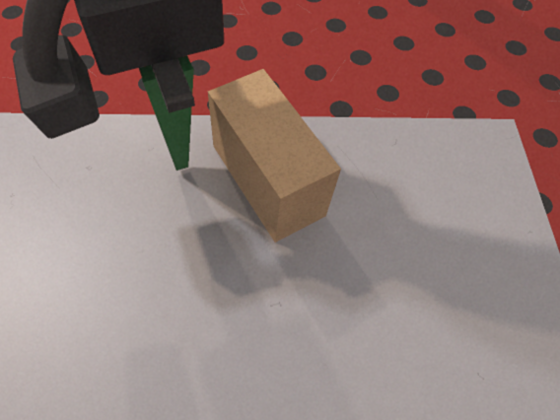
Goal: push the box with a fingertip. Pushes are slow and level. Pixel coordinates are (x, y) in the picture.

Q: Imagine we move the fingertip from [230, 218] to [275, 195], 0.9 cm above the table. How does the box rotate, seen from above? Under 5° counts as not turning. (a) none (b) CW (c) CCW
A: c
